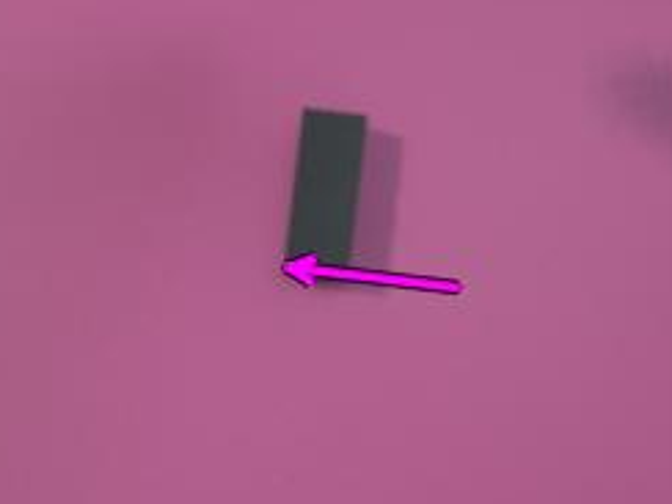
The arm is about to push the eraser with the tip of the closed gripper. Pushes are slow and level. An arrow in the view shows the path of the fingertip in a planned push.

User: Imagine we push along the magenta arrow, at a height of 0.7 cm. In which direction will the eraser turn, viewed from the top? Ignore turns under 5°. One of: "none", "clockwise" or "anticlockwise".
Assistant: clockwise
